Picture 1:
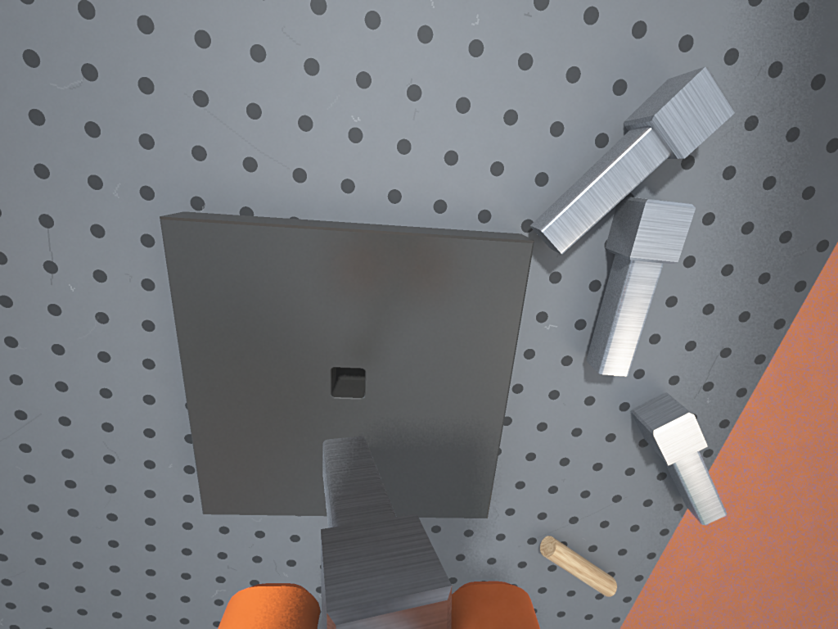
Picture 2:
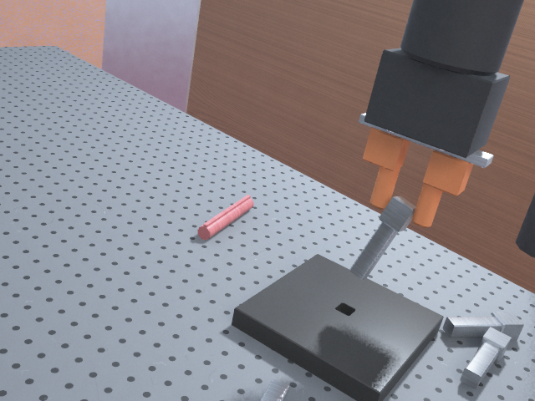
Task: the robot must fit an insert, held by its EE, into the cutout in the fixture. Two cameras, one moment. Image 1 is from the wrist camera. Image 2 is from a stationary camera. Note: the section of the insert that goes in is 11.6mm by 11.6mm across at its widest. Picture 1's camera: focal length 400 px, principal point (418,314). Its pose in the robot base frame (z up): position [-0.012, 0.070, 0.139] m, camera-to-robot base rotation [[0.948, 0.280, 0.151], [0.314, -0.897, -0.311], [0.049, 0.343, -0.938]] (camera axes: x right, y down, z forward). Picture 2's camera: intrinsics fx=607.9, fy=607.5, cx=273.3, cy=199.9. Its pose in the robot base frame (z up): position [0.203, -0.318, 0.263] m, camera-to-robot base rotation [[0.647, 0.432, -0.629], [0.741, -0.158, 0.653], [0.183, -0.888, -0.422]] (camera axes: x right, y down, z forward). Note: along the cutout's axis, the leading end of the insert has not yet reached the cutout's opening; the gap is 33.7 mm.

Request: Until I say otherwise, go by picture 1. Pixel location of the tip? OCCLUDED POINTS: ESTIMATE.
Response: (344,458)
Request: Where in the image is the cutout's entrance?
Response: (347,383)
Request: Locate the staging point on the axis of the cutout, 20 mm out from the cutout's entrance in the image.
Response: (340,416)
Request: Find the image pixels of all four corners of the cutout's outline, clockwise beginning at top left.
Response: (330,367), (365,368), (364,398), (330,397)
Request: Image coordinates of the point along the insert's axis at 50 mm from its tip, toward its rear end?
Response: (377,598)
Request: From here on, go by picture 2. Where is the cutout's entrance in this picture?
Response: (345,309)
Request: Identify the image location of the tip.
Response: (358,274)
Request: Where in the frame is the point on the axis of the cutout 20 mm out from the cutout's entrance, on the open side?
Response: (352,286)
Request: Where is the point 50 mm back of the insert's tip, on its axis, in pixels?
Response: (397,215)
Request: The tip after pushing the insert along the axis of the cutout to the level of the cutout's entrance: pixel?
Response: (346,313)
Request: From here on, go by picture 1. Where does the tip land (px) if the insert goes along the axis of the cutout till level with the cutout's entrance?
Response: (356,393)
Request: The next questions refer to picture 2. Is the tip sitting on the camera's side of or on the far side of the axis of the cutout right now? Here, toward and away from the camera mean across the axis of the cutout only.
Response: Camera's side
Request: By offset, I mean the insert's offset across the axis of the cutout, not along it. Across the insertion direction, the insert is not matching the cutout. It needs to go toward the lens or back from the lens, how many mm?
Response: Back from the lens, 5 mm.
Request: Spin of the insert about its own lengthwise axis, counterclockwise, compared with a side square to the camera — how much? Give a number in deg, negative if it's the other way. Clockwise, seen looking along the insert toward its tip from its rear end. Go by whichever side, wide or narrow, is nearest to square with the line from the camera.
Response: -11
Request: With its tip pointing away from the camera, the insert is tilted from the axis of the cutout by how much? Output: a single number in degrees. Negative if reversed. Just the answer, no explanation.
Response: -11
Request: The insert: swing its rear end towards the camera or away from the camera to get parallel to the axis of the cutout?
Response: Towards
